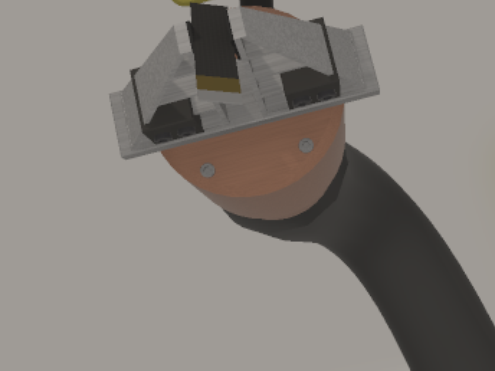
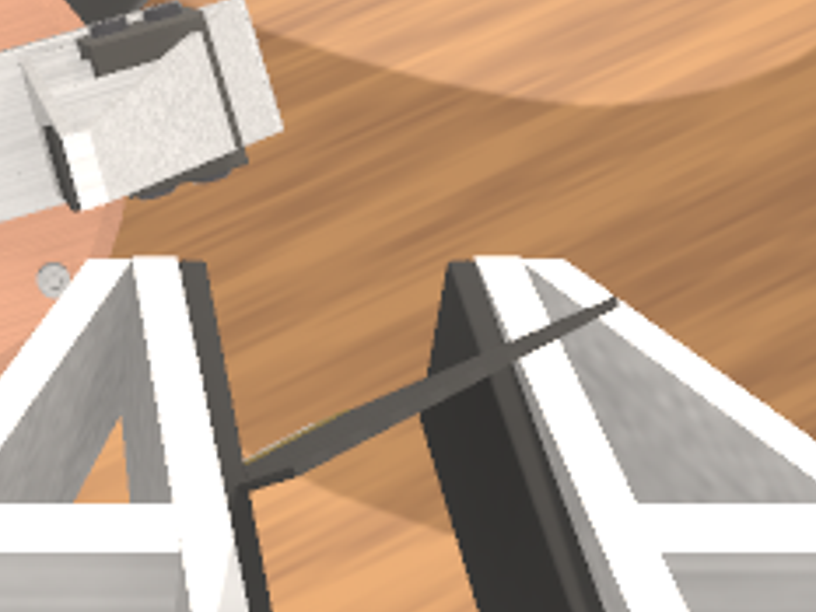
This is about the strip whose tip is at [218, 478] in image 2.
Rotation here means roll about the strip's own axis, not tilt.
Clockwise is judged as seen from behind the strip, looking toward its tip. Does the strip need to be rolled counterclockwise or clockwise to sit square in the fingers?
clockwise
